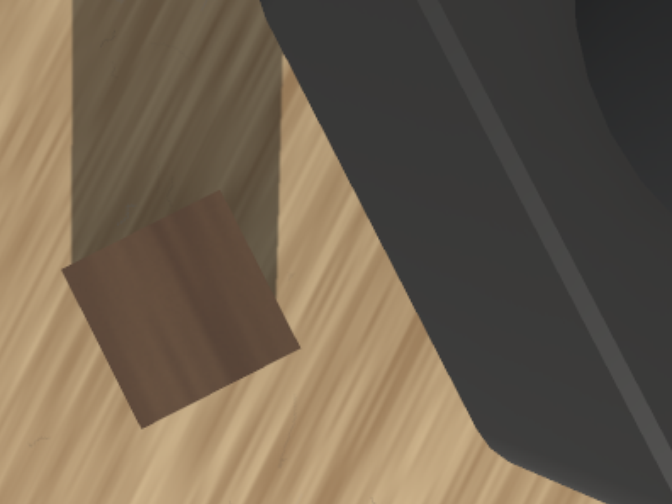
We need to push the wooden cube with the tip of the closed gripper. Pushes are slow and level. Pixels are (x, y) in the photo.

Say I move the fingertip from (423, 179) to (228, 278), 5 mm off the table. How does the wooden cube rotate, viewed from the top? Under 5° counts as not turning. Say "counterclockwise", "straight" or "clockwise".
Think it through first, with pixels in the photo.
In the photo, it goes mostly left.
The center of mass is at (176, 308).
The push's line passes through the center of mass.
Pushing left, through the center of mass, slides it with almost no turn.
Answer: straight
